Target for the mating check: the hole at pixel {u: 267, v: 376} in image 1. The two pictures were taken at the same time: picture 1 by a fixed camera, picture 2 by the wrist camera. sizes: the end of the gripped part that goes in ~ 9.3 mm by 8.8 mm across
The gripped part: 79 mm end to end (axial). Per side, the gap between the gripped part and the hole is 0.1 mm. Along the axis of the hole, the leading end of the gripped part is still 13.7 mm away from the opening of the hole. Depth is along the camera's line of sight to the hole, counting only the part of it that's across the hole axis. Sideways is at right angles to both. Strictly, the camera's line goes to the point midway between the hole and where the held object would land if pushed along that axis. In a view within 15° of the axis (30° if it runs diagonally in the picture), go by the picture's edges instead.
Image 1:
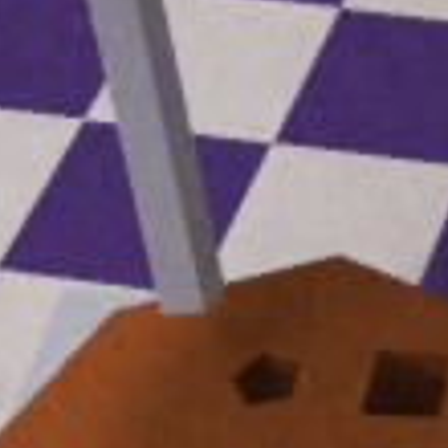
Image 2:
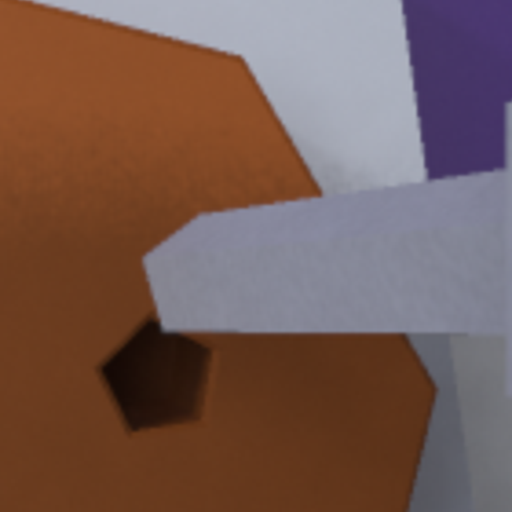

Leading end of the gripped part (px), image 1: (189, 299)
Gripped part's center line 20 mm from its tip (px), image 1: (162, 177)
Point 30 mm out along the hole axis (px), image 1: (220, 234)
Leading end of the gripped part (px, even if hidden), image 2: (196, 279)
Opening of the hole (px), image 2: (160, 378)
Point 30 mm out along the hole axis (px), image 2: (224, 417)
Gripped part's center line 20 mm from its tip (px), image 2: (311, 272)
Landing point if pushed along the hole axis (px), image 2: (169, 273)
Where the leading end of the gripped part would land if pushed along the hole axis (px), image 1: (211, 361)
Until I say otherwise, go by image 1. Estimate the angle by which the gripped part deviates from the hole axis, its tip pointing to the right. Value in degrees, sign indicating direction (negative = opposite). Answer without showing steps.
-5
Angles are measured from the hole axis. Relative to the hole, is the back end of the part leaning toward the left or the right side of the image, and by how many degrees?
Toward the right side, 5 degrees
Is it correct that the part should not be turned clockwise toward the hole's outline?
Yes
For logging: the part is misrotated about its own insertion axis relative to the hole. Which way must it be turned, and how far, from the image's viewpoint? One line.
counterclockwise 10 degrees
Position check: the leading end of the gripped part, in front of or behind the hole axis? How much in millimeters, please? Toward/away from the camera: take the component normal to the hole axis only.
5.9 mm behind
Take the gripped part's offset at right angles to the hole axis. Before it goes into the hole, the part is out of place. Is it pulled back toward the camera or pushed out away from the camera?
Pushed out
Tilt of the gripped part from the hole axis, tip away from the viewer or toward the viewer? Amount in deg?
12° toward
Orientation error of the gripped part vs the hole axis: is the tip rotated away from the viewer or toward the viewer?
Toward
